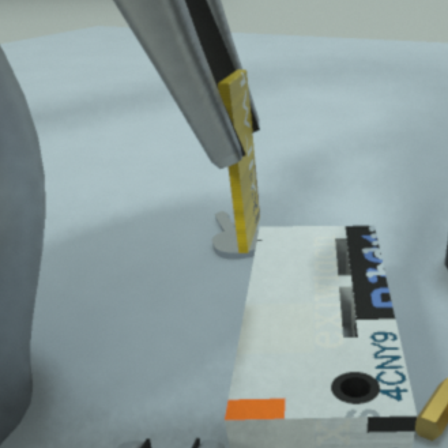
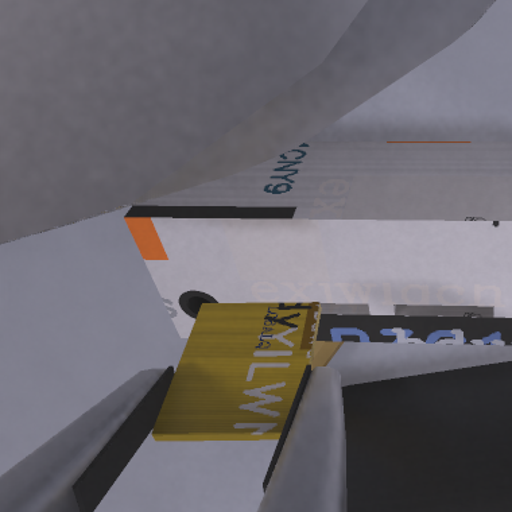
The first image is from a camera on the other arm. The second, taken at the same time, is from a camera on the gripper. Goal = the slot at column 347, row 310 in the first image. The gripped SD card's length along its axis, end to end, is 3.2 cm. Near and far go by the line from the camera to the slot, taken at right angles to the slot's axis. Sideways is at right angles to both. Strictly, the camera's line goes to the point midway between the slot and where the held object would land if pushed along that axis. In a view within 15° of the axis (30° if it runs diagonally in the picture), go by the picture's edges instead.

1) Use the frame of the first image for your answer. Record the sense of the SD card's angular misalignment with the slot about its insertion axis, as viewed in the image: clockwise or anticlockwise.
clockwise
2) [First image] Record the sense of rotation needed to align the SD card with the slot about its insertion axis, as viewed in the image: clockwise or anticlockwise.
anticlockwise
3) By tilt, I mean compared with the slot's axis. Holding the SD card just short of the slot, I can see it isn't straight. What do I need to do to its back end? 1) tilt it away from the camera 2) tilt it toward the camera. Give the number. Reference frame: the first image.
2
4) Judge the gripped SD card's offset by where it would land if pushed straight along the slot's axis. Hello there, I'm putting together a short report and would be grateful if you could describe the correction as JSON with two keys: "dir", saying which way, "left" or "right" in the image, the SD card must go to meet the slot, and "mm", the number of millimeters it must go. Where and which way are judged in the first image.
{"dir": "right", "mm": 24}
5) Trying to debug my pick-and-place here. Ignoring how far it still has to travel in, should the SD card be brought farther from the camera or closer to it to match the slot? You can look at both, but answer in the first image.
Farther
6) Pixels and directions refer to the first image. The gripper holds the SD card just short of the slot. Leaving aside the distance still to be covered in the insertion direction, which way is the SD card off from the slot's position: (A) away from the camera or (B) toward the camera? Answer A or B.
B
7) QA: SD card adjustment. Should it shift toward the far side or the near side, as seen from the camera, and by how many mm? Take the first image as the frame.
Far side, 3 mm
